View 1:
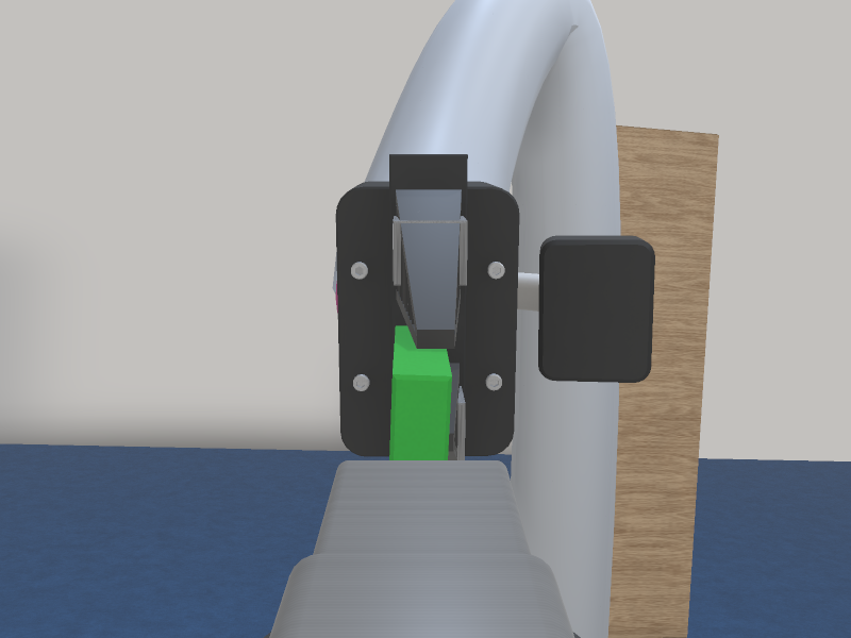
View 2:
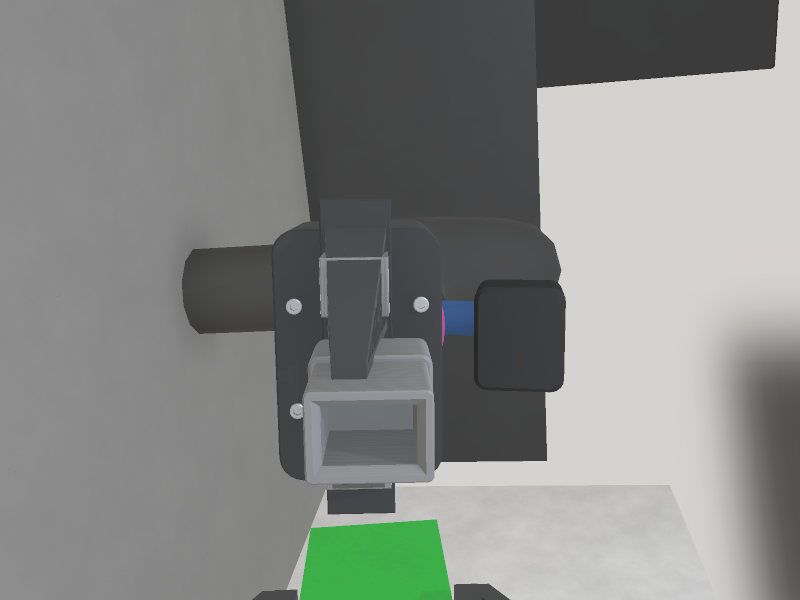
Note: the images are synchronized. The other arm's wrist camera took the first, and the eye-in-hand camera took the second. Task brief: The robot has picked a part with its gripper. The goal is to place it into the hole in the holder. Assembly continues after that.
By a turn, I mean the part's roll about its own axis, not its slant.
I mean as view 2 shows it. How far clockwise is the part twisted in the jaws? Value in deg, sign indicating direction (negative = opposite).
-2

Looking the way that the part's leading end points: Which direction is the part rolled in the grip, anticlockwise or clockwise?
anticlockwise

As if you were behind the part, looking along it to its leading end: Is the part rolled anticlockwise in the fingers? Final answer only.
yes
